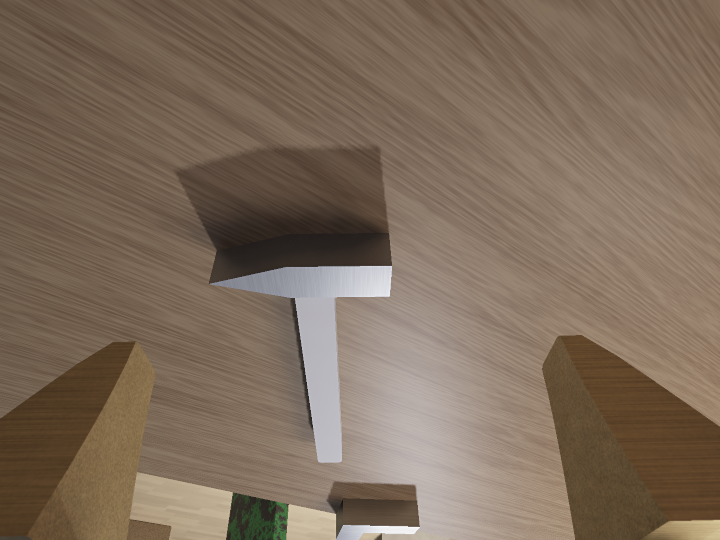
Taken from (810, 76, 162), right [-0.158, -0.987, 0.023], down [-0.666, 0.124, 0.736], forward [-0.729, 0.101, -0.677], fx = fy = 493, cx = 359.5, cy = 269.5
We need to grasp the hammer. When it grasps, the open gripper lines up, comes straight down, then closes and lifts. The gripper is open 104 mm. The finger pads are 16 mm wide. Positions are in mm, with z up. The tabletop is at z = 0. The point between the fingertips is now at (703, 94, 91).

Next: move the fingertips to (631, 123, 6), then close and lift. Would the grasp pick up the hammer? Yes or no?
Yes

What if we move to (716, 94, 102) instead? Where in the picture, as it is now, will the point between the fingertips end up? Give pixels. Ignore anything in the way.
(340, 360)

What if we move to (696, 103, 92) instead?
(322, 373)

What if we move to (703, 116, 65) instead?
(279, 285)

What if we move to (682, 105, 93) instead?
(325, 402)
